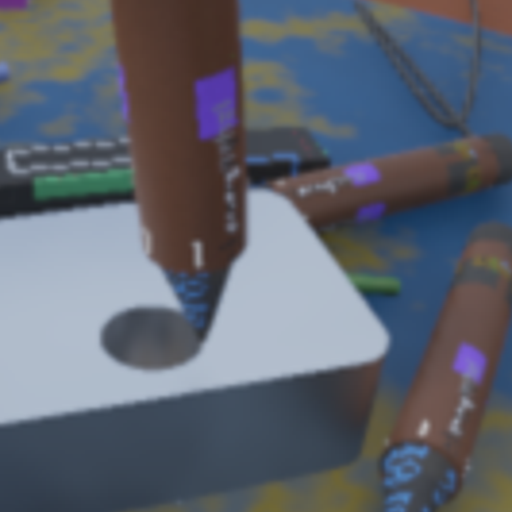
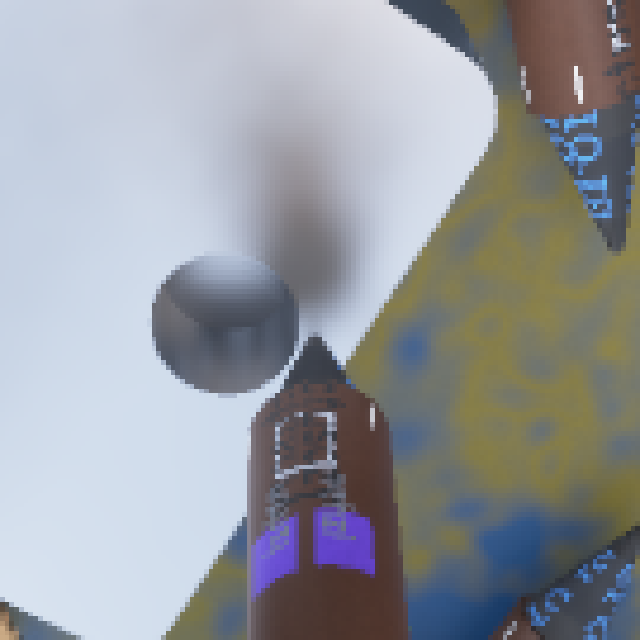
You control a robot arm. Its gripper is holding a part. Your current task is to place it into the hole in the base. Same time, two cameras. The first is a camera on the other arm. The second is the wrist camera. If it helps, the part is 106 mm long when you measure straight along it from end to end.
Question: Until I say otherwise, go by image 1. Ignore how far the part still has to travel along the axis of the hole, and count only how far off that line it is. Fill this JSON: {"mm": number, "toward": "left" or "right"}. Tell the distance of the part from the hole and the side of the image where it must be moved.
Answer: {"mm": 8.5, "toward": "left"}
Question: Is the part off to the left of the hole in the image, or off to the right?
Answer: It's off to the right.
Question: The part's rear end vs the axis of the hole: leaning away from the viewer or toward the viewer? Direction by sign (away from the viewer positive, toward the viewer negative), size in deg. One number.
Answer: -6.7
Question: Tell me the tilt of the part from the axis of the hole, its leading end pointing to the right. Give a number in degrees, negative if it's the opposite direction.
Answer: +6.0
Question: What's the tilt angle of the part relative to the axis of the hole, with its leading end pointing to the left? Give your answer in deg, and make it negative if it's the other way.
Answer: -6.0
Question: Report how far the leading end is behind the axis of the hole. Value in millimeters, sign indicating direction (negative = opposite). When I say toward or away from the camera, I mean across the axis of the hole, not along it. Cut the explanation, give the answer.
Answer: -6.7
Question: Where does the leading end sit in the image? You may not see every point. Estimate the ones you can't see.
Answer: (202, 339)
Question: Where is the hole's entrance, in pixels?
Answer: (152, 336)
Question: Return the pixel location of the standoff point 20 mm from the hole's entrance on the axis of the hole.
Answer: (154, 238)
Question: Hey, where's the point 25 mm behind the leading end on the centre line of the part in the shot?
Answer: (193, 217)
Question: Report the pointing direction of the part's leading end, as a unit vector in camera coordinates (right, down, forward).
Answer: [0.11, 0.69, 0.72]
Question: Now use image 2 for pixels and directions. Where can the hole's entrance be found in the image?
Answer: (225, 325)
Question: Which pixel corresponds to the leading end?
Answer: (315, 339)
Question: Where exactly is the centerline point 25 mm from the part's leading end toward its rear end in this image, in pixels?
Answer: (320, 464)
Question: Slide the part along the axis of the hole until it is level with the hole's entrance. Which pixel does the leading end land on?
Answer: (313, 322)
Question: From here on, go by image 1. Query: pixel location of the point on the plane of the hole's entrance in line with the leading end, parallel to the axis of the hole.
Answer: (201, 364)
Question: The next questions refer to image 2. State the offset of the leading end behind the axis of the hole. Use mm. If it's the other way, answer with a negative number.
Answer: -0.4
